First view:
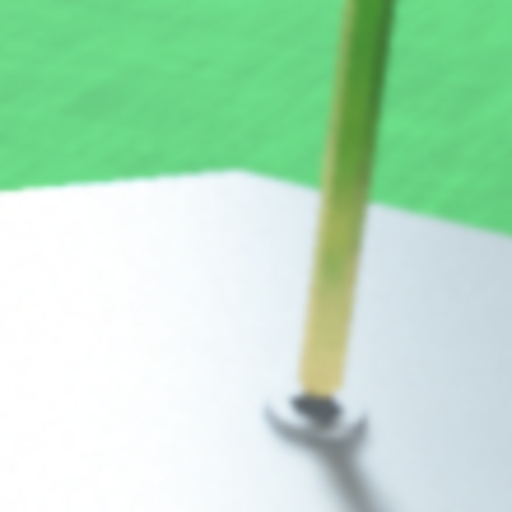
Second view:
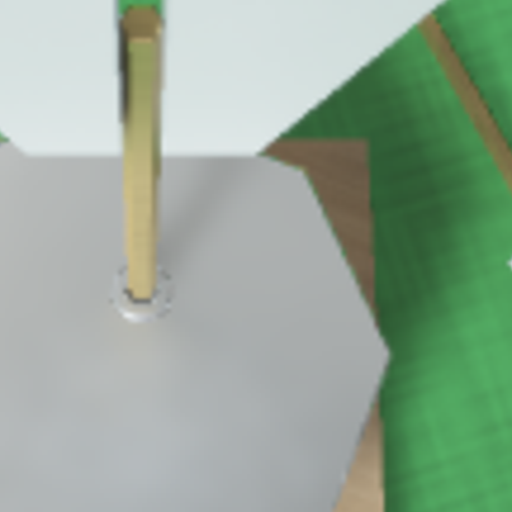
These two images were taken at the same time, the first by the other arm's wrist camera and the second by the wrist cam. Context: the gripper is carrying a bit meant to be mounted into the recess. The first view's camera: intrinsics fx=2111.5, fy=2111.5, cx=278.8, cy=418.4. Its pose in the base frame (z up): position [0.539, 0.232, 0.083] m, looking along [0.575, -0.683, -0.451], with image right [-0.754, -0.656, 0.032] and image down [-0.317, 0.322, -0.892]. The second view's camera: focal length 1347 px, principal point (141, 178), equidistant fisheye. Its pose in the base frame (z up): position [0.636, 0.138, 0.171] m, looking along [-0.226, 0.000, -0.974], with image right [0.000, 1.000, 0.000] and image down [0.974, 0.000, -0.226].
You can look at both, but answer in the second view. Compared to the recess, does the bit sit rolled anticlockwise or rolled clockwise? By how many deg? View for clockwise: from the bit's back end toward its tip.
Can't tell exactly from this view: probably between 18° clockwise and 14° anticlockwise. A closer look or another angle would help.

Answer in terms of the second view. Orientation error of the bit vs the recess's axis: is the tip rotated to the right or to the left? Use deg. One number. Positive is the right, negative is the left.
0
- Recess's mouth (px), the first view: (316, 405)
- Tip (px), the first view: (319, 387)
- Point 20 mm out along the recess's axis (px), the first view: (355, 113)
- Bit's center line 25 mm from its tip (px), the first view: (369, 10)
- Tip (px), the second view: (142, 287)
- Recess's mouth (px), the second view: (142, 290)
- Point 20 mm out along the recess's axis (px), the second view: (142, 240)
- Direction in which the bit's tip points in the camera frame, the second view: [0.00, 0.32, 0.95]
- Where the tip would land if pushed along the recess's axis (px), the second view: (142, 290)
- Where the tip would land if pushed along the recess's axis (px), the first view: (316, 405)
